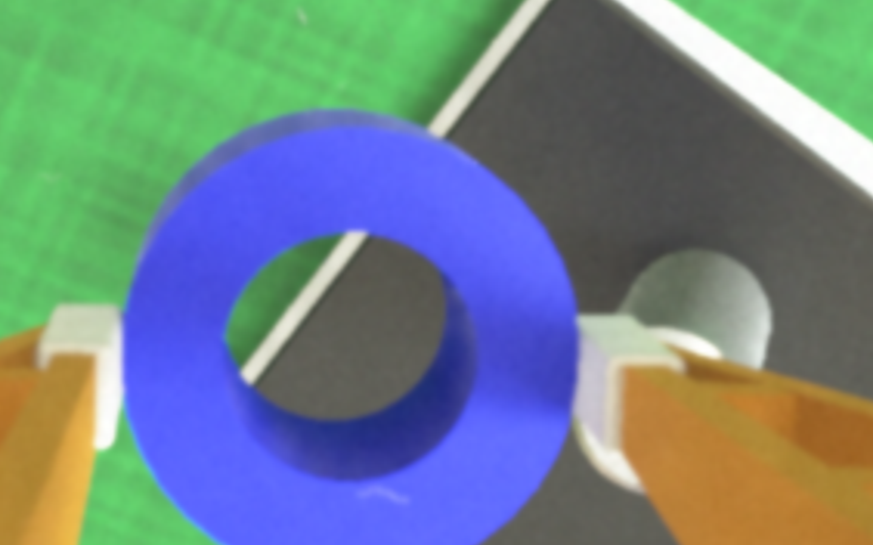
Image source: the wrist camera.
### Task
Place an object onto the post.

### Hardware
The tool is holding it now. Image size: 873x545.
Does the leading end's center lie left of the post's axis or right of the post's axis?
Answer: Left

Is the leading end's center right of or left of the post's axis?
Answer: Left

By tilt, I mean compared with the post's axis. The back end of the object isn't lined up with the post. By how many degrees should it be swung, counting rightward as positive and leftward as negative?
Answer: -19°

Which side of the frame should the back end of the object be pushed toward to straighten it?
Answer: Left

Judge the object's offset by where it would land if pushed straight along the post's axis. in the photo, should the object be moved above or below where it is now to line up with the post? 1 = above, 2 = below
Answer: 2
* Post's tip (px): x=656, y=415
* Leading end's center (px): x=333, y=310
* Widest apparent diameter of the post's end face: 154 px
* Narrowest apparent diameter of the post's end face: 143 px
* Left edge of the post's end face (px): x=581, y=408
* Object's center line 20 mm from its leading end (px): x=349, y=356
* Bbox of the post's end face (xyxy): [581, 341, 733, 487]
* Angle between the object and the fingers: 0 deg
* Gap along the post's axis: 24 mm
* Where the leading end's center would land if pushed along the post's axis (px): x=396, y=263
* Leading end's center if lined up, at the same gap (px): x=627, y=484
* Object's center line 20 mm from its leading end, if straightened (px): x=267, y=359
